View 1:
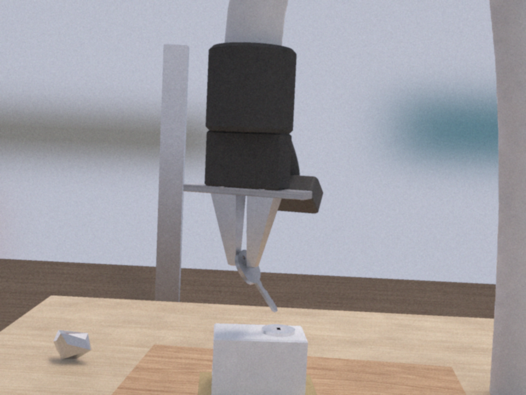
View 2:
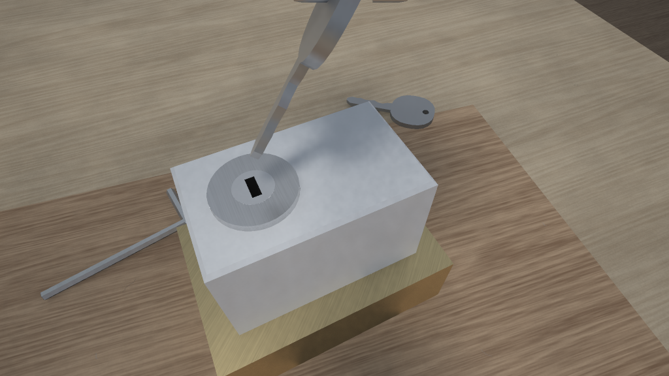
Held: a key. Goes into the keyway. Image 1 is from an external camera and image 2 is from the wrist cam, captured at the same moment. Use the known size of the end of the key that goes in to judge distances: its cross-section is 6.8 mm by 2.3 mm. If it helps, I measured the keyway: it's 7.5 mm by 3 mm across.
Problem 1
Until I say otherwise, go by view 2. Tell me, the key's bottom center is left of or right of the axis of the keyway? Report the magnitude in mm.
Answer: 2.6 mm right
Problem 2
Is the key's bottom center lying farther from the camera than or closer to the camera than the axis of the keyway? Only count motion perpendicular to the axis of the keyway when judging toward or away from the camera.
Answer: Closer
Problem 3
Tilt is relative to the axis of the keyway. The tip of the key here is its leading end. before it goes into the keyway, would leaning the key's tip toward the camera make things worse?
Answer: yes
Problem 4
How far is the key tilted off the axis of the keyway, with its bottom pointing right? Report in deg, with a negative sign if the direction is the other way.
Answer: -34
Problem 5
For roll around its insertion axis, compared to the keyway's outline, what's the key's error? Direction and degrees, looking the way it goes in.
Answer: Clockwise 26°
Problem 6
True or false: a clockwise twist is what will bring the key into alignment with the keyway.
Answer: False
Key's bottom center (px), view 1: [276, 311]
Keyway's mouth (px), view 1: [278, 328]
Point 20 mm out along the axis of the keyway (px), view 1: [279, 304]
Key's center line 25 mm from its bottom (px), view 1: [259, 285]
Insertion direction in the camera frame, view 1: [-0.05, 0.99, 0.09]
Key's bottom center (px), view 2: [254, 155]
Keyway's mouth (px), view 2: [253, 186]
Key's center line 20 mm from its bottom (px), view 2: [287, 93]
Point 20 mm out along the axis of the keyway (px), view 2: [239, 138]
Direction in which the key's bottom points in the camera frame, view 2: [-0.50, 0.71, 0.50]
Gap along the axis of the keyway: 13.7 mm
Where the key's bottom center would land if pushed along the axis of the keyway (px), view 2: [262, 187]
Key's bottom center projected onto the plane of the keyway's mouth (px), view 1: [275, 328]
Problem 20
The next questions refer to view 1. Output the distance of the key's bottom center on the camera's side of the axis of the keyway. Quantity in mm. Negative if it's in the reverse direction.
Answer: -1.1
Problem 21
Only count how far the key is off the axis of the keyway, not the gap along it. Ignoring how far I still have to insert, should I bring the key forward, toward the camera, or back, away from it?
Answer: I should bring it forward.
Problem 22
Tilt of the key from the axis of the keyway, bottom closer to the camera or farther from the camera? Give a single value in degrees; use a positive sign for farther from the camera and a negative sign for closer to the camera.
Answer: 5
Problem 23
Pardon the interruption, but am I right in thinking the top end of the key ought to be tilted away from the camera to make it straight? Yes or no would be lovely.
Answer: Yes
